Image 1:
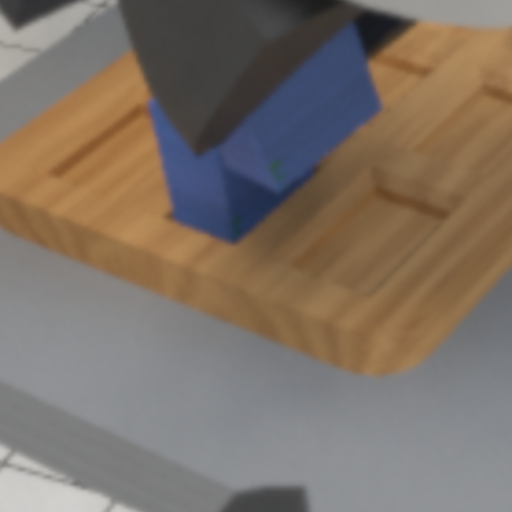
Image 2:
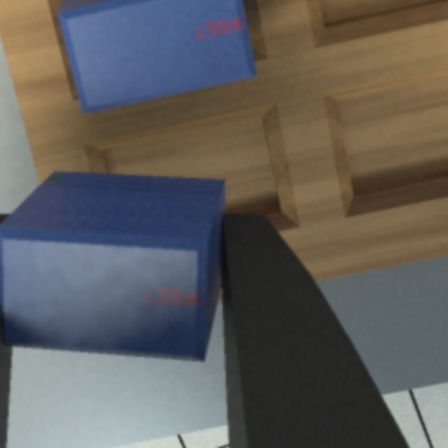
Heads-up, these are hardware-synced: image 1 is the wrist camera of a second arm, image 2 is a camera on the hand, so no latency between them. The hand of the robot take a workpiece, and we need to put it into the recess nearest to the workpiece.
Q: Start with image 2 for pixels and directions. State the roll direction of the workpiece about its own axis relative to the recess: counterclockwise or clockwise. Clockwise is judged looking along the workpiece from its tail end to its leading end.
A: Clockwise
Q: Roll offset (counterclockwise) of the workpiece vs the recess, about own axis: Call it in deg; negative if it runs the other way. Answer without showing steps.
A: -13
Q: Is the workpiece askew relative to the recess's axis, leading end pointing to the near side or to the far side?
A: Far side
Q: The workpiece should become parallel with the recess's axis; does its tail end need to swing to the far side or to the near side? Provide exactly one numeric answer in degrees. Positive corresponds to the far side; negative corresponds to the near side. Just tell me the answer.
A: 7
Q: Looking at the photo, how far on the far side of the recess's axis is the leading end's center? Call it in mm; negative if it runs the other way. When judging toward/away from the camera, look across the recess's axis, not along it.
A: -3.2
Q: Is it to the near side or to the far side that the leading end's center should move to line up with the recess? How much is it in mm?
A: 3.2 mm to the far side
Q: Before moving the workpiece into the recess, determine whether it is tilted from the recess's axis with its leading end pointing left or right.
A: Right
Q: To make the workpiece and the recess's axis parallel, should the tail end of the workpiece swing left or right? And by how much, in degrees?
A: 9 degrees right
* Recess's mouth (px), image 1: (370, 227)
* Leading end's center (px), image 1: (306, 141)
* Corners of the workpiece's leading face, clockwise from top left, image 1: (236, 168), (329, 94), (376, 114), (281, 191)
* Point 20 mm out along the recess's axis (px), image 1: (356, 119)
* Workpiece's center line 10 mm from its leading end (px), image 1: (284, 85)
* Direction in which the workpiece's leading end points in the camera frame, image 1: [0.22, 0.70, 0.68]
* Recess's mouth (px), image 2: (193, 186)
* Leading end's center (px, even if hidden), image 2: (139, 222)
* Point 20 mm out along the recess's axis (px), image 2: (202, 245)
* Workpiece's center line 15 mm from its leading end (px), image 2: (116, 264)
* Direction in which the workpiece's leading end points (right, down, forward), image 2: [0.17, -0.18, 0.97]
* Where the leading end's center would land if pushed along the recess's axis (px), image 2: (138, 169)
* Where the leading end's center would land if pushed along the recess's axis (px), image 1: (322, 244)
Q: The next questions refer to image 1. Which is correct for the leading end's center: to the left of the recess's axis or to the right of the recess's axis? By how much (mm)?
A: 7.6 mm left
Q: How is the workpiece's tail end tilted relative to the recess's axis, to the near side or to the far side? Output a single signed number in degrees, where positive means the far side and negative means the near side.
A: -1
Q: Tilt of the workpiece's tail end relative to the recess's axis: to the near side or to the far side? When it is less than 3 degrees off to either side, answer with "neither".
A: neither
